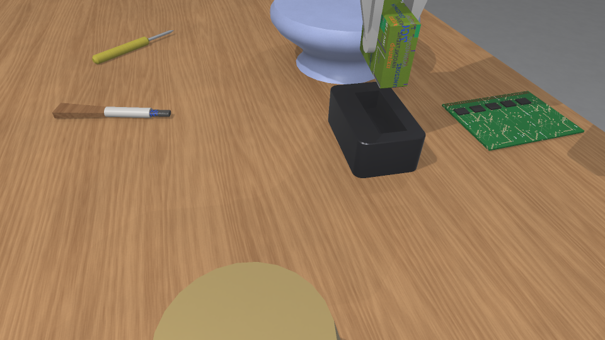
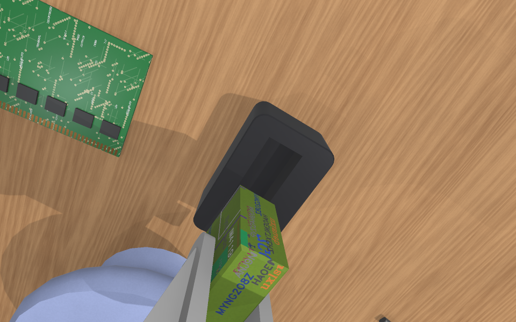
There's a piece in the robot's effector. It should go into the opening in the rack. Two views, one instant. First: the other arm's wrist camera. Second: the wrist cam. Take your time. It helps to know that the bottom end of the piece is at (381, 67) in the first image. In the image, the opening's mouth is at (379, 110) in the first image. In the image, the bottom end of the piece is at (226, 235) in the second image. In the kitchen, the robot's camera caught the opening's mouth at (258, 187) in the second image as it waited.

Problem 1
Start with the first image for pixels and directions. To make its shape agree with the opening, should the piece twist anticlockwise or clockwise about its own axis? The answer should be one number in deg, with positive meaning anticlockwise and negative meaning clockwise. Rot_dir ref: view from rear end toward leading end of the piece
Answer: 3

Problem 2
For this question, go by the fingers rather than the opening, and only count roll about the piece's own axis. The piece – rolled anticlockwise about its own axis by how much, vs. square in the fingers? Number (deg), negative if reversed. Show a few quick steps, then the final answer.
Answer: Across its leading end, its midline runs from (370, 68) to (393, 66)
Square in the fingers, that would run from (370, 68) to (393, 66)
So it's rolled about 0°
Answer: 0

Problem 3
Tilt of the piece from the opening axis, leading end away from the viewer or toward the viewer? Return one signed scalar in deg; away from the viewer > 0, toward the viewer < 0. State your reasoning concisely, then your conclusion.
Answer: If it were straight, the piece would be seen about 64° from end-on
It's seen about 60° from end-on
Its rear end leans 64 - 60 = 4° toward the viewer, so its leading end points away from the viewer
Answer: 4

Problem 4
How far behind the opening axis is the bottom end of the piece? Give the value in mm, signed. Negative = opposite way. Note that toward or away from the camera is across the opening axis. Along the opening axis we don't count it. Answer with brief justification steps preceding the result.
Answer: The first image: leading end at (381, 67), opening at (379, 110)
The second image: leading end at (226, 235), opening at (258, 187)
Let g be the gap along the axis, d the offset away from the first image's camera, and s the offset to the right in the first image
s ≈ -3.0 mm
In the first image it looks 26.8 mm out along the axis: 0.85 g + 0.52 d = 26.8
In the second image it looks -13.4 mm across the axis (right is positive): -0.83 d - 0.56 s = -13.4
Solving: g = 20.4 mm, d = 18.2 mm
Answer: 18.2
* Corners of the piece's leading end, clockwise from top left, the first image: (361, 51), (382, 49), (404, 86), (380, 88)
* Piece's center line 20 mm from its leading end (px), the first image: (386, 38)
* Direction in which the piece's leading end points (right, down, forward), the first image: [-0.01, 0.70, 0.71]
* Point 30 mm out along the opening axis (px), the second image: (258, 224)
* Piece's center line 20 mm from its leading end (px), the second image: (224, 267)
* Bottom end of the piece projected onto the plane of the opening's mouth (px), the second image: (231, 209)
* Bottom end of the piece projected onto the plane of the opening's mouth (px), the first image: (377, 95)
